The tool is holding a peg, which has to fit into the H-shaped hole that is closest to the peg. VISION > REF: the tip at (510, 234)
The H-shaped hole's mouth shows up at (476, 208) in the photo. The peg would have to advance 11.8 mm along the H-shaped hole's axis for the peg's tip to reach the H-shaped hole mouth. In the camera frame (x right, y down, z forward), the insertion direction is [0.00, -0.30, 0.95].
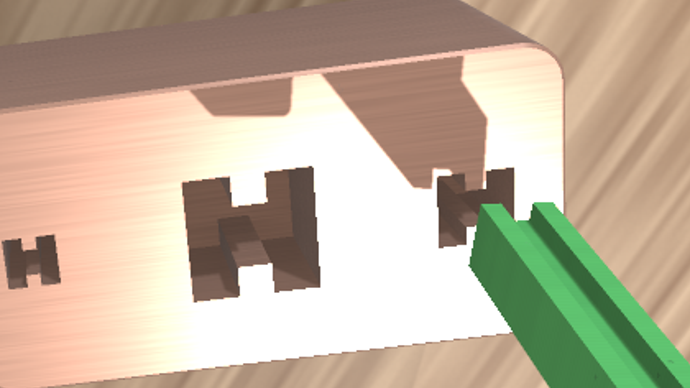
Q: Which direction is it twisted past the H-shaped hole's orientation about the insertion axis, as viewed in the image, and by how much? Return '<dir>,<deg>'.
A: clockwise,8
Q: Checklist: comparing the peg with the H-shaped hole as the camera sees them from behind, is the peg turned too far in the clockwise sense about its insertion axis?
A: Yes
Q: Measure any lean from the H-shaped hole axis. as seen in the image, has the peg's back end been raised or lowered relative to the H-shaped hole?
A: it's been lowered.
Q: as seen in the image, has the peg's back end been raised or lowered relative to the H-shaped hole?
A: it's been lowered.
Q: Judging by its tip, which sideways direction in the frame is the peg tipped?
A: Left
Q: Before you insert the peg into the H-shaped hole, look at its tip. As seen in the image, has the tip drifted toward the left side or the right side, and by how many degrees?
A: The left side, 3 degrees
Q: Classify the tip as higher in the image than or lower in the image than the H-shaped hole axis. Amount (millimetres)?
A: 1 mm higher
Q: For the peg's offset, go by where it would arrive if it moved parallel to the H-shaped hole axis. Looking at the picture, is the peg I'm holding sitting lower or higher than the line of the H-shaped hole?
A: higher
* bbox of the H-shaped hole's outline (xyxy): [436, 168, 515, 247]
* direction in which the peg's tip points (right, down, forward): [-0.06, -0.47, 0.88]
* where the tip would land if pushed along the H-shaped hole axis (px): (476, 201)
